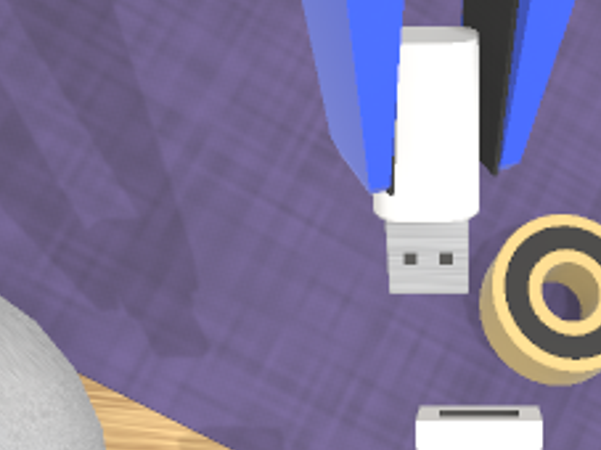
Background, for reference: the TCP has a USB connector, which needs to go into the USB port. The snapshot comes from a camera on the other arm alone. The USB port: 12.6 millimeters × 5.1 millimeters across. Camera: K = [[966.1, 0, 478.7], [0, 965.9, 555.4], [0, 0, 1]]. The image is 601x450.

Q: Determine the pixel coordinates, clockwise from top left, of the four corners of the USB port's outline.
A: [440, 410], [518, 410], [519, 416], [438, 416]
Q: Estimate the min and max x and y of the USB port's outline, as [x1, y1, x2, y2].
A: [438, 410, 519, 416]
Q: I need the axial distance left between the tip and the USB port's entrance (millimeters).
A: 19
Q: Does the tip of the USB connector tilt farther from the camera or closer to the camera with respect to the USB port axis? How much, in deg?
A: 22° farther
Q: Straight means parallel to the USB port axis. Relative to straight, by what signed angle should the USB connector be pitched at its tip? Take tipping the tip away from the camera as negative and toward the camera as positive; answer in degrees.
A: +22°
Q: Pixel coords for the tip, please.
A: [429, 287]
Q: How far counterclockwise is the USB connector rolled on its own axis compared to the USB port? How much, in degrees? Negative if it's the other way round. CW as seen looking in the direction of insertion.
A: 1
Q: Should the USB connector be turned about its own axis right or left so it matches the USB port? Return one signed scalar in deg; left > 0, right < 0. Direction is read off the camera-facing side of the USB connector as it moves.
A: 1
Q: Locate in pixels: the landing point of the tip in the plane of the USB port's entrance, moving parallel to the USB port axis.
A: [431, 411]
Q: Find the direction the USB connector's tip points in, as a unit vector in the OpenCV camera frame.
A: [0.00, 0.75, 0.66]
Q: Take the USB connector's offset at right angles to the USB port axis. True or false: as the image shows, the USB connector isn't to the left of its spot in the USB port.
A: False
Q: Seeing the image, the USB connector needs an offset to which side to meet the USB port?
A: The right
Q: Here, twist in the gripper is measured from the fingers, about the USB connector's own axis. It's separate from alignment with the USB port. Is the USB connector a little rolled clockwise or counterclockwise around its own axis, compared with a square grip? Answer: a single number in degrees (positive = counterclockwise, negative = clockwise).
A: -26
